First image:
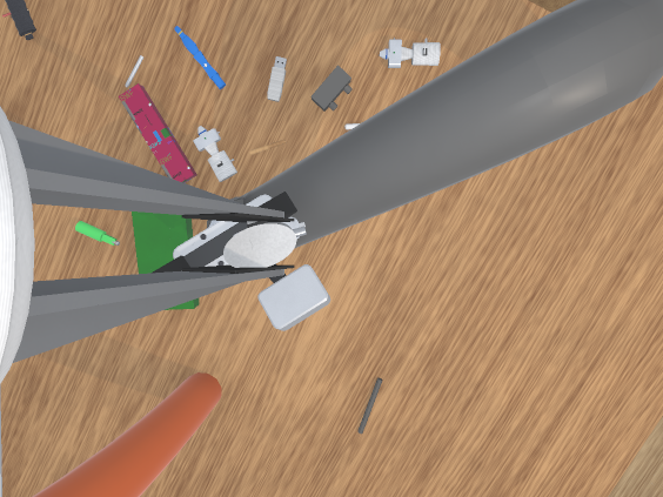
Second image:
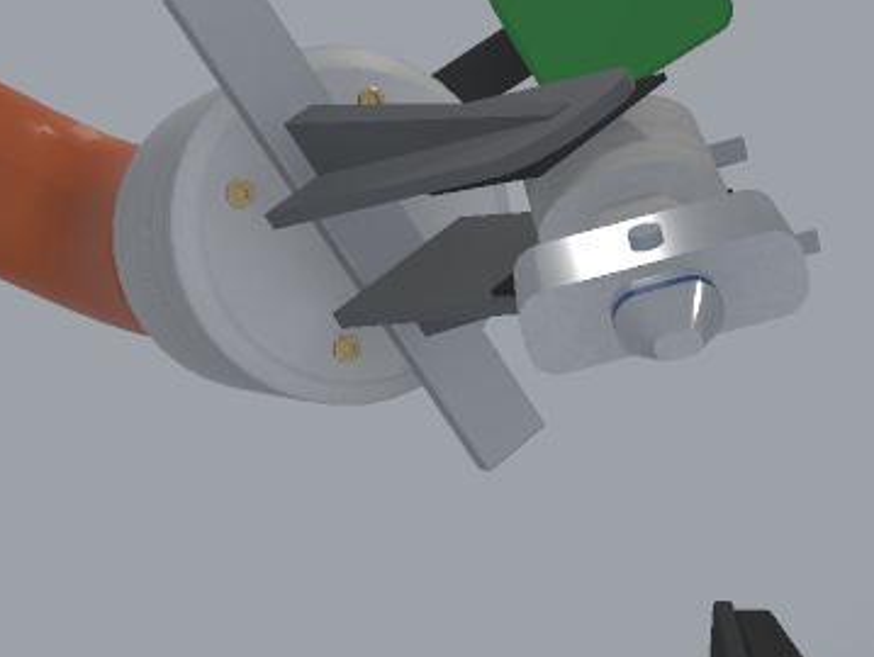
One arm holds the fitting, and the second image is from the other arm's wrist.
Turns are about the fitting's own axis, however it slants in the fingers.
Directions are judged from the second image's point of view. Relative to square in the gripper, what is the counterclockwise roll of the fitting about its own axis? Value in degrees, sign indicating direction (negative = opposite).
-16.5
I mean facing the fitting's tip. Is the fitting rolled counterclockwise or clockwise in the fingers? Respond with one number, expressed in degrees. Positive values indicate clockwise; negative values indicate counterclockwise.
16.5
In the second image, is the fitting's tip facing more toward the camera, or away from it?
toward
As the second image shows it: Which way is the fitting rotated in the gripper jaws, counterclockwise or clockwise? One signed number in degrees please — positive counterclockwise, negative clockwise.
-16.5
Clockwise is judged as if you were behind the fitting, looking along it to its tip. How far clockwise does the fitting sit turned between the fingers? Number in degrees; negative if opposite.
-16.5
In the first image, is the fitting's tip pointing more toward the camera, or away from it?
away
